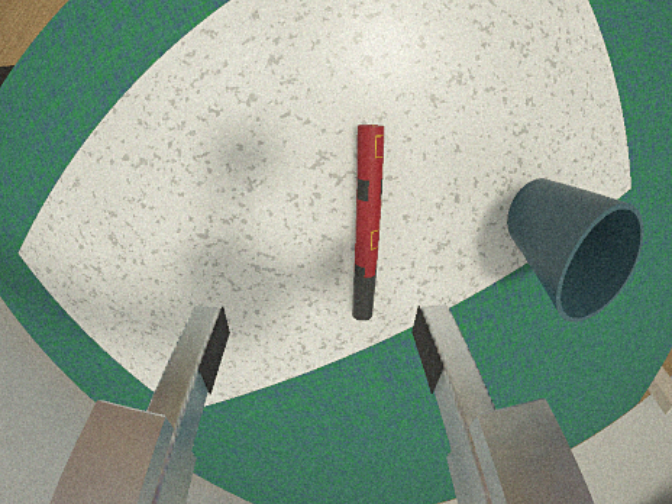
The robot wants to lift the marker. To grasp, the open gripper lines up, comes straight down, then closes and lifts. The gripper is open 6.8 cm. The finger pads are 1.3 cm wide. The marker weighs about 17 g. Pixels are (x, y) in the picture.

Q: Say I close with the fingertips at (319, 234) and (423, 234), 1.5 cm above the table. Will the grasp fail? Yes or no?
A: Yes
